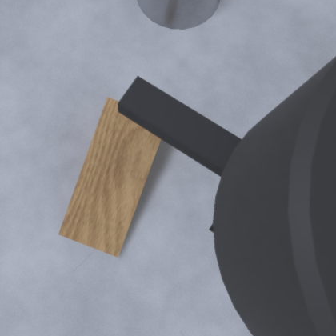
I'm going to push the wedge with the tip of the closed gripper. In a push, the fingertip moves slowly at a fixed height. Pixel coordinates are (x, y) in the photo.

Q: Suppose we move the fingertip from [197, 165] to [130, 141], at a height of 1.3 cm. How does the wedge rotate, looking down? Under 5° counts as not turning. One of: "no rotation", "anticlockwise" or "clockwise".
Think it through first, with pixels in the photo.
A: In the photo, it goes mostly left.
The center of mass is at [119, 162].
The push's line passes above the center of mass.
Pushing left, above the center of mass, turns it counterclockwise.
Answer: anticlockwise
